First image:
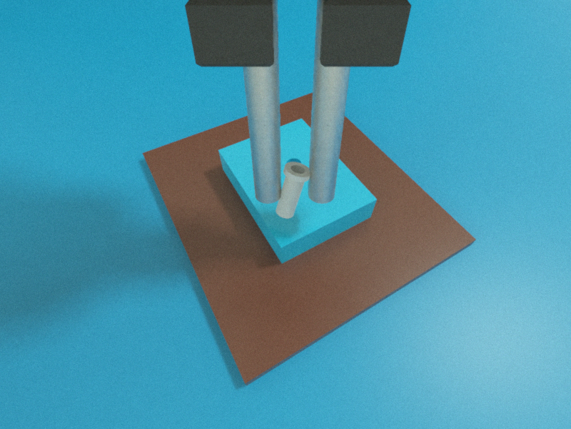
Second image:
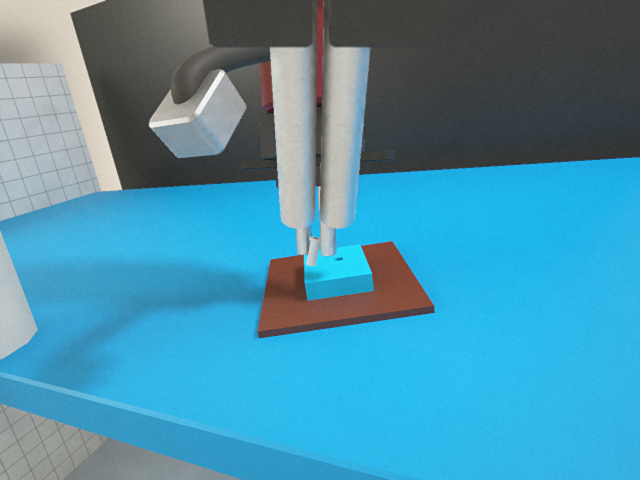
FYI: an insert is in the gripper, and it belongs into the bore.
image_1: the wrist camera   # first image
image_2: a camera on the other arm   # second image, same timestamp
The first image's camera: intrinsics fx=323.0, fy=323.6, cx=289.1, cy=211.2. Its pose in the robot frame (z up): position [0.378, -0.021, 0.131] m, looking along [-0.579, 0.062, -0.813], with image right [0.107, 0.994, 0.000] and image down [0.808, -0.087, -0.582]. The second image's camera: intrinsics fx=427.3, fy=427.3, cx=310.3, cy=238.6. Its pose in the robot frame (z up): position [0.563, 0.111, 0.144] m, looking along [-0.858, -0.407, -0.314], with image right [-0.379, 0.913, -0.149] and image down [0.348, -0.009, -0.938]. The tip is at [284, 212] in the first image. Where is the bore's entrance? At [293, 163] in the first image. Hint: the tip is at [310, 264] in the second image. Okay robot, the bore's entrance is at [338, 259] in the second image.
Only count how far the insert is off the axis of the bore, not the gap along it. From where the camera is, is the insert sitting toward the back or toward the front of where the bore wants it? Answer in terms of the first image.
front

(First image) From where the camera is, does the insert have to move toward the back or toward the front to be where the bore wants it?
back

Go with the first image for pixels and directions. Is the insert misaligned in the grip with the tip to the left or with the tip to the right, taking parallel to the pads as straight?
left

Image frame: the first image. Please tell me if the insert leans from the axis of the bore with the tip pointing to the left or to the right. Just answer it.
left

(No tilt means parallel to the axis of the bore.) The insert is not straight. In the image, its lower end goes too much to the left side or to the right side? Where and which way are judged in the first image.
left

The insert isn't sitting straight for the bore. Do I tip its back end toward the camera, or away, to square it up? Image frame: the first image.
Toward

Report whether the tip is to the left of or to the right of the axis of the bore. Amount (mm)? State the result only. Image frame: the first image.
4 mm left

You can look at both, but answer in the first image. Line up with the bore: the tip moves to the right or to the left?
right
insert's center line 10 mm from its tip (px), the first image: [291, 191]
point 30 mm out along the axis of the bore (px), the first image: [294, 111]
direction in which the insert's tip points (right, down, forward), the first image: [-0.24, 0.76, 0.60]
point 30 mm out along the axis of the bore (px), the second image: [333, 223]
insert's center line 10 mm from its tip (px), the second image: [313, 251]
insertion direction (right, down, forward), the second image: [0.15, 0.94, 0.31]
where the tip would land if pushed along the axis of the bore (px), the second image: [313, 277]
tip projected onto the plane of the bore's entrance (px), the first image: [285, 226]
